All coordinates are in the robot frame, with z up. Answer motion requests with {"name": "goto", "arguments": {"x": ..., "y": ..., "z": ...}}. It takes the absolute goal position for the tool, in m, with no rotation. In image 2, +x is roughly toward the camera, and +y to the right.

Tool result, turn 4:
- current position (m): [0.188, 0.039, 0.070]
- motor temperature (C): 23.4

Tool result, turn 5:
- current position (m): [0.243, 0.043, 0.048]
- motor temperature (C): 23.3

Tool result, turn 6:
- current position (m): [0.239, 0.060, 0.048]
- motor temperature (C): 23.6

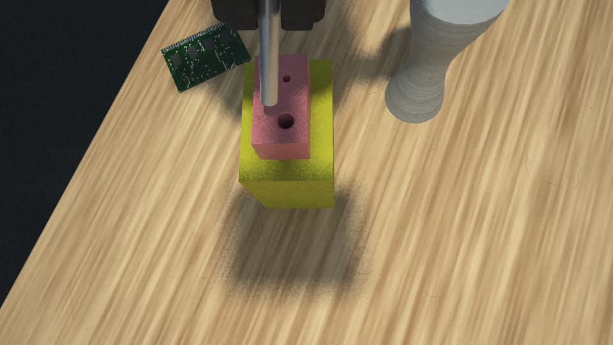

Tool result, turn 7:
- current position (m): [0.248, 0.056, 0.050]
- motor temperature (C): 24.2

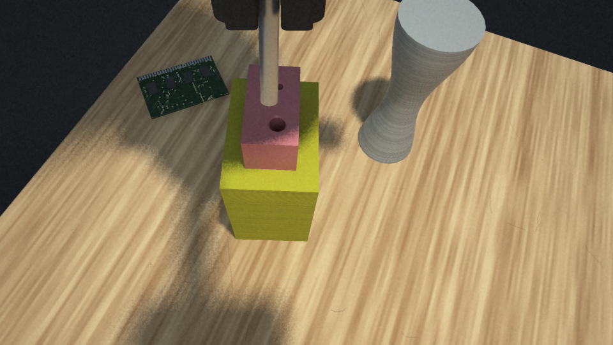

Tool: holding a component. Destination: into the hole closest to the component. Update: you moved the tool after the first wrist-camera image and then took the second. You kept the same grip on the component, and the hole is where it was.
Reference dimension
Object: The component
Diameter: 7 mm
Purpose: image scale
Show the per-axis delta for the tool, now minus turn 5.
[0.005, 0.013, 0.002]
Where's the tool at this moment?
[0.248, 0.056, 0.050]
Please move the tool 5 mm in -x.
{"name": "goto", "arguments": {"x": 0.243, "y": 0.056, "z": 0.050}}
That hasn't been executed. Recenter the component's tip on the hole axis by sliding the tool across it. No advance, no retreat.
{"name": "goto", "arguments": {"x": 0.248, "y": 0.059, "z": 0.050}}
